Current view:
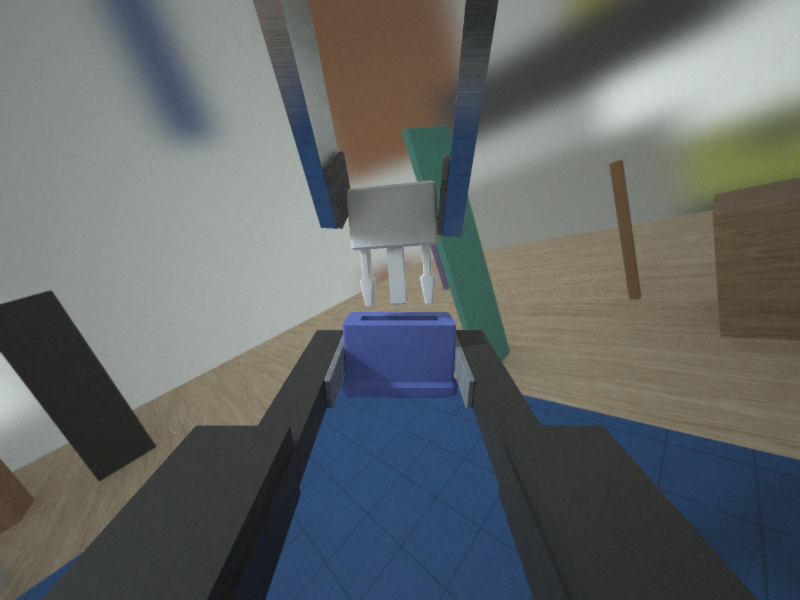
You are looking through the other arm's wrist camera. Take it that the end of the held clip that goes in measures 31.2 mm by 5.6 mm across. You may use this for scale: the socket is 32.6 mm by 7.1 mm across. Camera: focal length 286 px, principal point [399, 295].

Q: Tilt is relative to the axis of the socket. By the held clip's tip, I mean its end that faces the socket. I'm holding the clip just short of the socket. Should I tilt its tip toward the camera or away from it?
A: Away from the camera.
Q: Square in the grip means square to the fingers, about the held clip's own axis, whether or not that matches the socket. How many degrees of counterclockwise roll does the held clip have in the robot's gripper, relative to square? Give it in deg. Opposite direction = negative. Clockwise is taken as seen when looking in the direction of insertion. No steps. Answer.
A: 0
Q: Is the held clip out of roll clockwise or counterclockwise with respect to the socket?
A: clockwise
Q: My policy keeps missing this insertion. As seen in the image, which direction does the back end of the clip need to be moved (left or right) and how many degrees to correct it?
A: Right, 4 degrees
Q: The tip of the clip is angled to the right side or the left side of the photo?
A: It is angled to the right side.
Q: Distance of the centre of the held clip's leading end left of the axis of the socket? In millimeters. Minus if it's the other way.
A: +0.1
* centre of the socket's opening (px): [399, 318]
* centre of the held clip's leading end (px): [399, 303]
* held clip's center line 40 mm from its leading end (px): [392, 204]
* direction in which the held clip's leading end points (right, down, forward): [0.07, 0.98, 0.17]
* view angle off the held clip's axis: 79°
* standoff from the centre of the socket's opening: 6.6 mm
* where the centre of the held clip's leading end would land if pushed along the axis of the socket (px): [399, 318]
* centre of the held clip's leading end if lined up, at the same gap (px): [399, 303]
